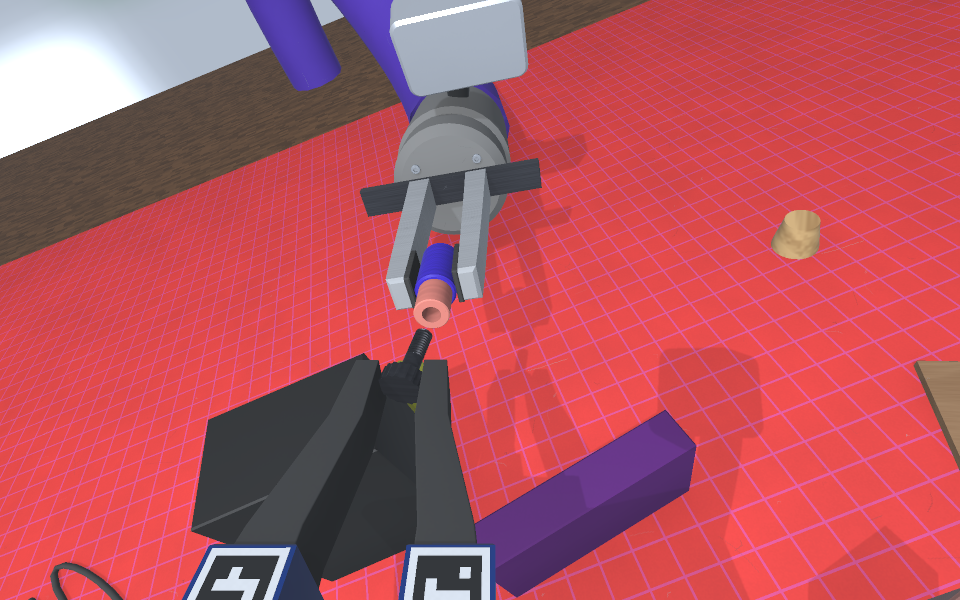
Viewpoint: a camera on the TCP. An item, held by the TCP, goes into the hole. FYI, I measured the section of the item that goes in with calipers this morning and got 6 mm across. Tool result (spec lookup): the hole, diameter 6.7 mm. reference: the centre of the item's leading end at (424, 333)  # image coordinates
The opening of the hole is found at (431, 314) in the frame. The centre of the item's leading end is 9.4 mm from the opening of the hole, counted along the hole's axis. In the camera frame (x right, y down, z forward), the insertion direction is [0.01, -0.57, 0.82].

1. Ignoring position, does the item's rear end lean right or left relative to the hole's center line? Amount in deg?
left, 10 deg
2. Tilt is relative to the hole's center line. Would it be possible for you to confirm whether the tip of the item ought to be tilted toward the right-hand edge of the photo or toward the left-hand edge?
It ought to be tilted toward the left-hand edge.
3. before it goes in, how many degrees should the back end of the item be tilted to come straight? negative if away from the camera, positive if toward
+12°
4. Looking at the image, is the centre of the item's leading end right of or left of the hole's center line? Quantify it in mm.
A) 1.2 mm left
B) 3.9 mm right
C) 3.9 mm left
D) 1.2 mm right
A
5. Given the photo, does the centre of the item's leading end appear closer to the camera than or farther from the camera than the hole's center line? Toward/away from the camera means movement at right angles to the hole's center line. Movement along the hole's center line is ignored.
farther
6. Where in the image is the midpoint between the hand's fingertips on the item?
(404, 379)
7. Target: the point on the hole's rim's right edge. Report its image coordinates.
(441, 316)
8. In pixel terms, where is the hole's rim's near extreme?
(433, 307)
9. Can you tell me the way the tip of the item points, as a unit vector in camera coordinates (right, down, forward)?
[0.21, -0.69, 0.70]
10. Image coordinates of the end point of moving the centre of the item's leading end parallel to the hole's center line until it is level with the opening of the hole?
(427, 316)
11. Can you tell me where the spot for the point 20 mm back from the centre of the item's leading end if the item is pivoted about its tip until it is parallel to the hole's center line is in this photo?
(416, 376)
